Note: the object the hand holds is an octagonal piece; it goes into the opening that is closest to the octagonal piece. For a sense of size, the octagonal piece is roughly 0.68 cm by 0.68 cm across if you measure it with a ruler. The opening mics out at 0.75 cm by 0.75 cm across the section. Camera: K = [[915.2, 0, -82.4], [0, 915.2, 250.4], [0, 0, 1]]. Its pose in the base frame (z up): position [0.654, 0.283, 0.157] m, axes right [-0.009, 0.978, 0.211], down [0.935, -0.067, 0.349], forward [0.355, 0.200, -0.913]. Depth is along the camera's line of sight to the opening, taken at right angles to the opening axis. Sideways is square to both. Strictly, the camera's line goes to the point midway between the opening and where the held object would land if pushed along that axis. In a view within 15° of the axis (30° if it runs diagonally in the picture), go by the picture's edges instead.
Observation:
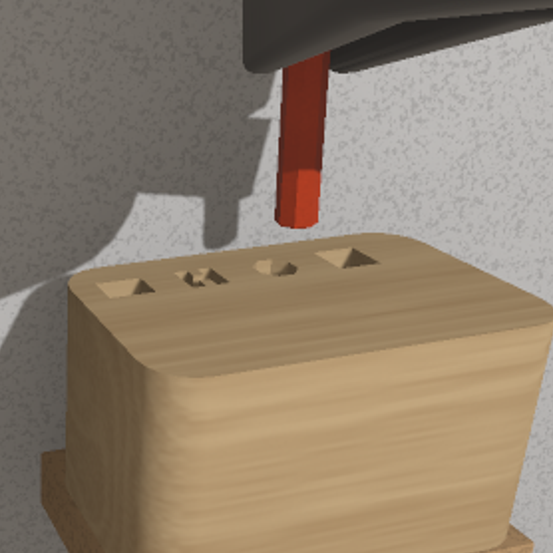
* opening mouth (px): [275, 267]
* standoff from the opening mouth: 9 mm
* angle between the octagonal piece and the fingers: 69.1°
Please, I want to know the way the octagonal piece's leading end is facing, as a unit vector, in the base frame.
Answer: [1.00, 0.09, 0.02]
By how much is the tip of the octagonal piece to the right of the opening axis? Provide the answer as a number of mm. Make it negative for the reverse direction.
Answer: 3
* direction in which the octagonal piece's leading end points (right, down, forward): [0.09, 0.93, 0.36]
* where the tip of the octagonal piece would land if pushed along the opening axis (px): [290, 268]
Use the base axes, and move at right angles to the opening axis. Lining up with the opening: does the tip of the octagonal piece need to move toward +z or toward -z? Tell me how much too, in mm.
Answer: -z, 1 mm
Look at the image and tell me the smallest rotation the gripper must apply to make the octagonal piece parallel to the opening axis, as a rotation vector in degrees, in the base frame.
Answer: [0, 1, -2]
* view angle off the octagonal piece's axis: 70.3°
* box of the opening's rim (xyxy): [253, 259, 297, 275]
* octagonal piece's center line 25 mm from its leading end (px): [304, 85]
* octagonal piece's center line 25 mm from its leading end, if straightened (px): [311, 85]
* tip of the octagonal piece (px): [295, 222]
